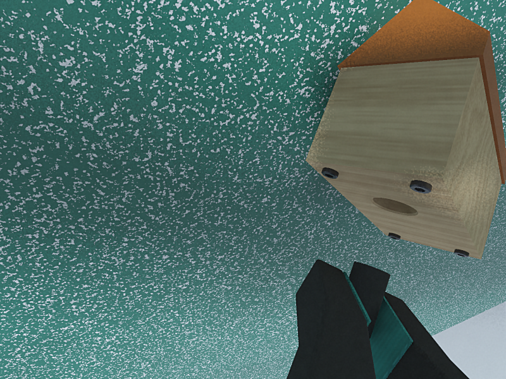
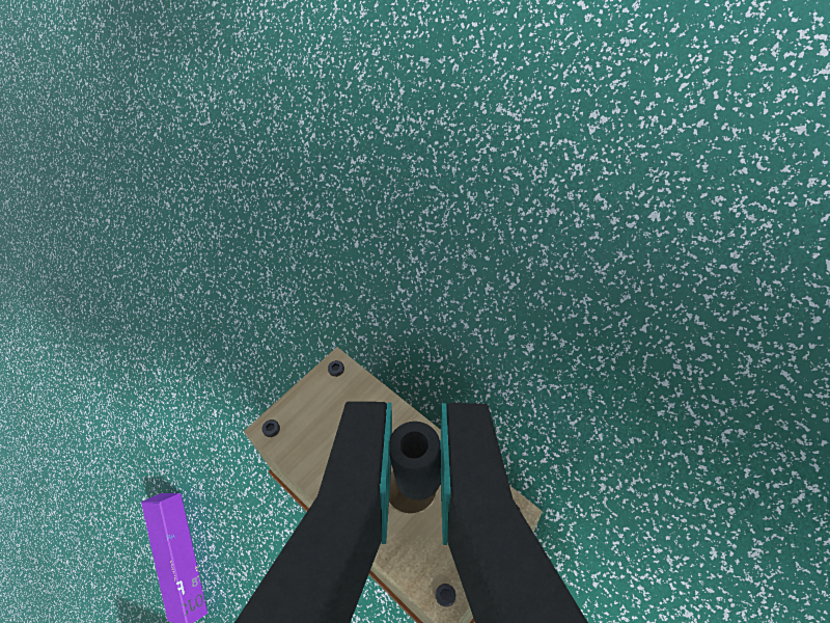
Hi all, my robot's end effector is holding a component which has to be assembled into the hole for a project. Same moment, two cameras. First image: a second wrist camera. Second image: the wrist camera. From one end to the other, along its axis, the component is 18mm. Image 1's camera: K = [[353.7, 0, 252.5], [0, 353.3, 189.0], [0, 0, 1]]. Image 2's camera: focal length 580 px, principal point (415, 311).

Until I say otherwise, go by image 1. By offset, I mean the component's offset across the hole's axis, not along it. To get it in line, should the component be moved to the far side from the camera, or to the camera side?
To the far side from the camera, 5.7 mm.
